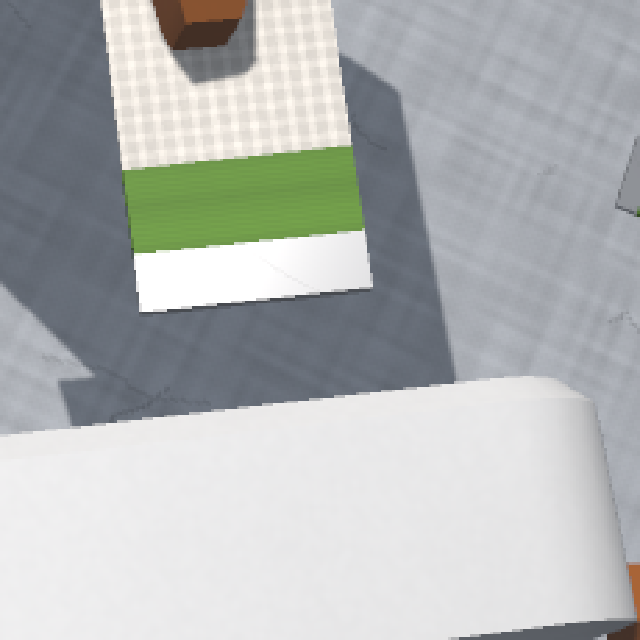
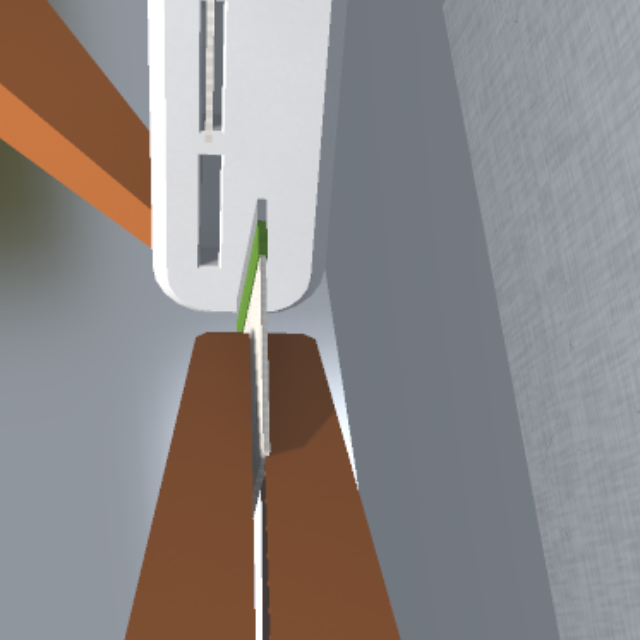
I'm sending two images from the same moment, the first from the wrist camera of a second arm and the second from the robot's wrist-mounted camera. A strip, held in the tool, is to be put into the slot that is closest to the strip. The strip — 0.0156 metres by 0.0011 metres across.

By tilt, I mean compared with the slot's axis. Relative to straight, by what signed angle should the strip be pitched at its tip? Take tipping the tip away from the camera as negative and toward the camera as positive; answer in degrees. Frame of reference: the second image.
-2°
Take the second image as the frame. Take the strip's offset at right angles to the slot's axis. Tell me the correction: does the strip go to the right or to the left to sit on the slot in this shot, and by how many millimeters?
To the left, 5.0 millimeters
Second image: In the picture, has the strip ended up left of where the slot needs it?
No
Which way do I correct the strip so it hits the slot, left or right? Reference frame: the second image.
left
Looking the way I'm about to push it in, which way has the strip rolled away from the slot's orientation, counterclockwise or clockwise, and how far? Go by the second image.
Clockwise, 7°.
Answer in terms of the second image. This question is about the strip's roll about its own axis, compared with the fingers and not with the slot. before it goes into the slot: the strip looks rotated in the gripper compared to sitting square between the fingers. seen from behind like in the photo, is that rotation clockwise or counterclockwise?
clockwise
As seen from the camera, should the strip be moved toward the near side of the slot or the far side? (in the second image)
far
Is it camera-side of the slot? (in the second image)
Yes.
